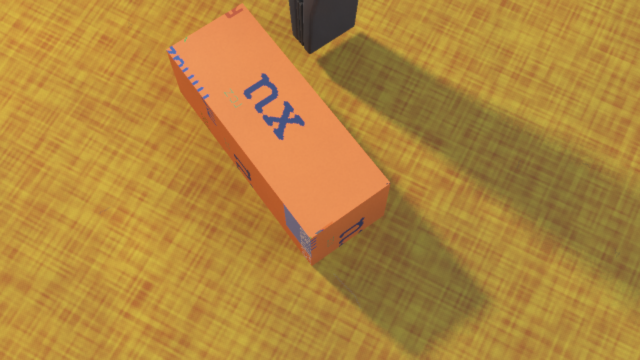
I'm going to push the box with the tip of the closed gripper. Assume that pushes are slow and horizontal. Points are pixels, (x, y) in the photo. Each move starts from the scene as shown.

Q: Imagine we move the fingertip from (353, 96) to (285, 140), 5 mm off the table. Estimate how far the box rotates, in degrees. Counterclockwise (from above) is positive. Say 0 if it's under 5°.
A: 0

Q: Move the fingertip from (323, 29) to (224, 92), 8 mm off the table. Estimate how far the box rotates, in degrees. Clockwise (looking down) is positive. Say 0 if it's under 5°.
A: -33

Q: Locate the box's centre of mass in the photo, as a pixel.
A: (276, 133)

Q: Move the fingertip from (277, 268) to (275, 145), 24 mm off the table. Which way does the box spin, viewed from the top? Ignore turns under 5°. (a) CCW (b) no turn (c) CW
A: a

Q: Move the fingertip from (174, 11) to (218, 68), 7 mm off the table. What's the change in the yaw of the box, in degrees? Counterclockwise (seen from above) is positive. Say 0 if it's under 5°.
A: 0

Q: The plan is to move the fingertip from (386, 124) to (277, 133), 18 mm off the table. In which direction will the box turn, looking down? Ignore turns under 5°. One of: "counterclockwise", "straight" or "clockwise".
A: clockwise
